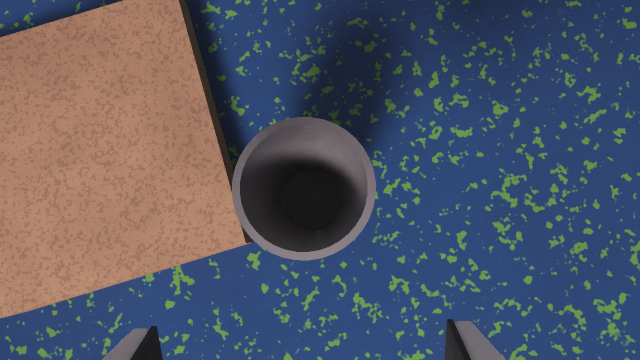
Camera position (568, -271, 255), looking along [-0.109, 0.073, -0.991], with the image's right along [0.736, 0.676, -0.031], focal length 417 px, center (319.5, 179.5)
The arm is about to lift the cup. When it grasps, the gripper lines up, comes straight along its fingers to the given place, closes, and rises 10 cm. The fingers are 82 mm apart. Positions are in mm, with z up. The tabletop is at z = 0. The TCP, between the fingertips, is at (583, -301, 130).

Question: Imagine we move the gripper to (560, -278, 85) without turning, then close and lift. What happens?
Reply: The fingers miss it, and close on air.
